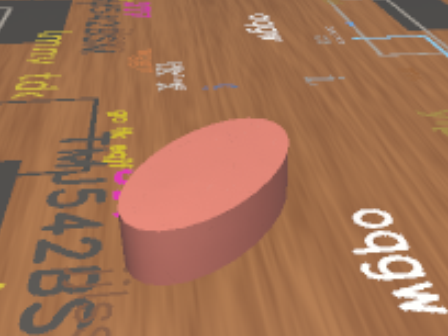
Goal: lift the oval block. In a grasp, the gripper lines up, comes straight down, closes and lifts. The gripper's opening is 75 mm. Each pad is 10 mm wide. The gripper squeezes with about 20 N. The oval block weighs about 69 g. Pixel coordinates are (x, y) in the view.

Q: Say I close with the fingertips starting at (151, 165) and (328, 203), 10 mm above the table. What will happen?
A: It's held firmly, and lifts cleanly.
